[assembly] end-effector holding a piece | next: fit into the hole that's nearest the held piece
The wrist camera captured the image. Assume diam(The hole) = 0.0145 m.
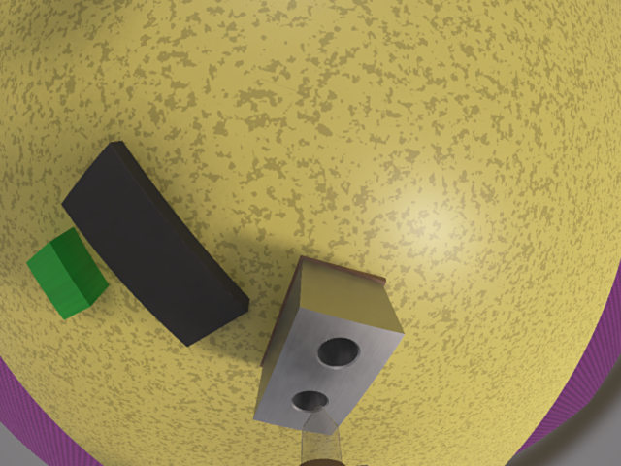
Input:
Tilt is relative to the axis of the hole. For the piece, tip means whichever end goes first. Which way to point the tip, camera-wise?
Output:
Toward the camera.

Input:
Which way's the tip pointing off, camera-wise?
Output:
Away from the camera.

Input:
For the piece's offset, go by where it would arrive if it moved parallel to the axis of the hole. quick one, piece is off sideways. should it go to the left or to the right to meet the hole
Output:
to the left

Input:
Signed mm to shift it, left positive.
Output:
3.8 mm

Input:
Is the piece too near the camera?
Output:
Yes
